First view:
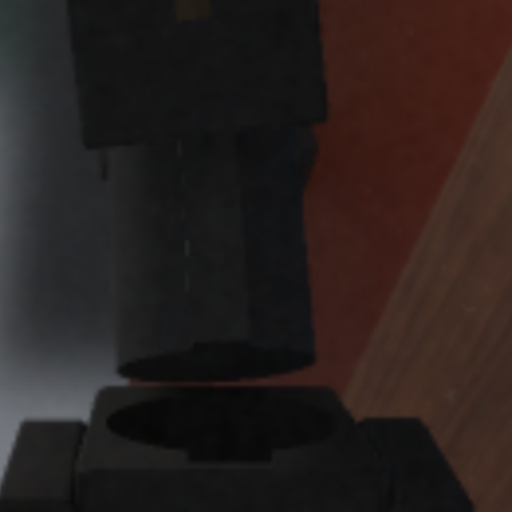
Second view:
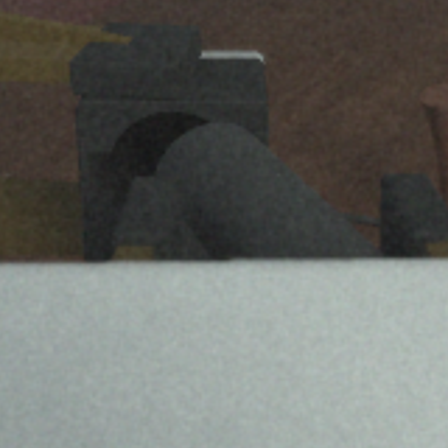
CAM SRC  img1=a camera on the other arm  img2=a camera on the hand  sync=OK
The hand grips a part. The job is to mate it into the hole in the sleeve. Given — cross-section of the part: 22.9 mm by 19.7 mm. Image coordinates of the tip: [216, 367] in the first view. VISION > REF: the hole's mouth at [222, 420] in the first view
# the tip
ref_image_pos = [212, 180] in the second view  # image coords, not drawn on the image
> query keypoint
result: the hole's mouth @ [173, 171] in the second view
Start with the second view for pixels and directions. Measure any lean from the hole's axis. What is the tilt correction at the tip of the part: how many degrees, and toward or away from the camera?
6° toward the camera
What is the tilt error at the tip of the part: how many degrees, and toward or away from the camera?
6° away from the camera
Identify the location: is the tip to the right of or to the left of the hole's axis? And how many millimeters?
6 mm right
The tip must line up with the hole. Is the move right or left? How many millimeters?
6 mm left
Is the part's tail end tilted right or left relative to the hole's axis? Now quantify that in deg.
21° right
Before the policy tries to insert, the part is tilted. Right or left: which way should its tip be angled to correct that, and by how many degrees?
Right, 21 degrees
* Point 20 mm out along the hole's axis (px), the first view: [222, 205]
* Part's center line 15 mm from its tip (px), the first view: [206, 221]
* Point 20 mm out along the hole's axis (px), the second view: [162, 237]
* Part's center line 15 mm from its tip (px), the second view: [246, 221]
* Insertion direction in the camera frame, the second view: [-0.02, -0.29, 0.96]
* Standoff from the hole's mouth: 4 mm
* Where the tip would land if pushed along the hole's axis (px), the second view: [212, 169]
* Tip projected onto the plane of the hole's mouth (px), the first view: [216, 404]
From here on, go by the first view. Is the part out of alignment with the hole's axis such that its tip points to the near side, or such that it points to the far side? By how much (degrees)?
21° to the near side
